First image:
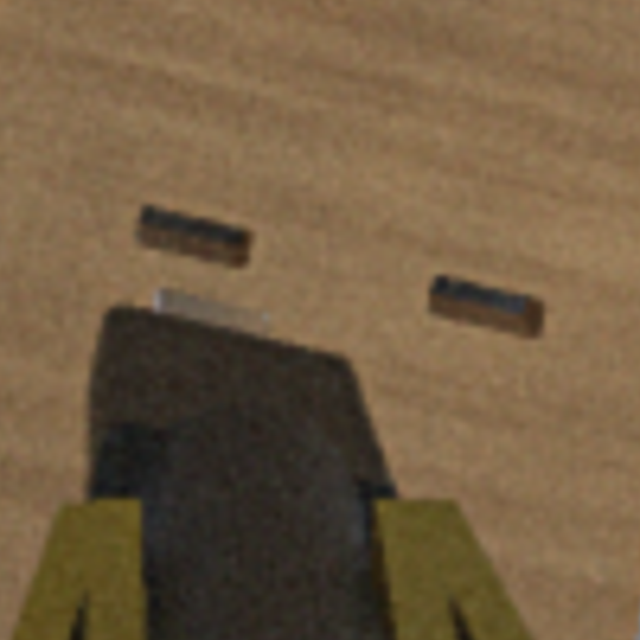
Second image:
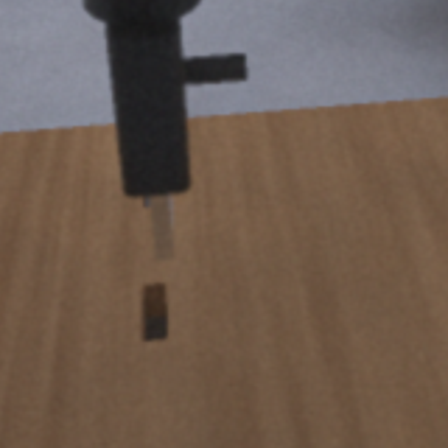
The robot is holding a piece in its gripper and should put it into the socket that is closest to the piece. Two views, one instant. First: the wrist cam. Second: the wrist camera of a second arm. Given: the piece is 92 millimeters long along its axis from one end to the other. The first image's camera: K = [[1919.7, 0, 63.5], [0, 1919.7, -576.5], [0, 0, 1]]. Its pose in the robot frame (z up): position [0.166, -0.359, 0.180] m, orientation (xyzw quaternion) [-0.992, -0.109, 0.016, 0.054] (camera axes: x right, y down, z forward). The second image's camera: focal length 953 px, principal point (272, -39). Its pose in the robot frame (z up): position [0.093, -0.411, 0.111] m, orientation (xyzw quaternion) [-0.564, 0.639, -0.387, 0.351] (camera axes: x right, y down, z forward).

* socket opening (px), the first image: (193, 237)
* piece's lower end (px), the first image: (209, 313)
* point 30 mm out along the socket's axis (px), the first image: (214, 376)
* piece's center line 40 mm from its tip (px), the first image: (250, 563)
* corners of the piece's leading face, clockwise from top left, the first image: (161, 287), (264, 311), (258, 340), (155, 315)
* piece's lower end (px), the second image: (164, 236)
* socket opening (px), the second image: (154, 311)
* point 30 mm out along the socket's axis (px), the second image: (136, 122)
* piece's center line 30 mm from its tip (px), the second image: (146, 31)
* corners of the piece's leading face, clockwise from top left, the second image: (155, 215), (172, 213), (173, 259), (156, 260)
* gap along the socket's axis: 11.4 mm
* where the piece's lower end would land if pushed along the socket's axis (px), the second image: (170, 302)
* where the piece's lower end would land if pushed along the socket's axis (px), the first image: (201, 265)

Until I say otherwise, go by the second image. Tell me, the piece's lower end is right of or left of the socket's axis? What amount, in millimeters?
right, 2.1 mm

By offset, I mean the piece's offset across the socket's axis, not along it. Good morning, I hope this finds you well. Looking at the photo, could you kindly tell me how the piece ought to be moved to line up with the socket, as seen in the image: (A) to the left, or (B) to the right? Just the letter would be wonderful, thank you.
A

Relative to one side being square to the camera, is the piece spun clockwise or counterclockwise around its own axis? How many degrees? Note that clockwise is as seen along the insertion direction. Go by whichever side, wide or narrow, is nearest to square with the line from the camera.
clockwise, 3°

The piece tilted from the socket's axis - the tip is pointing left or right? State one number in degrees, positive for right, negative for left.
0

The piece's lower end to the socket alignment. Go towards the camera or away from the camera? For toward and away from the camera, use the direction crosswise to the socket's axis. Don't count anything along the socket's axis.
towards

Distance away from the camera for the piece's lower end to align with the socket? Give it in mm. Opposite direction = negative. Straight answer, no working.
-1.0
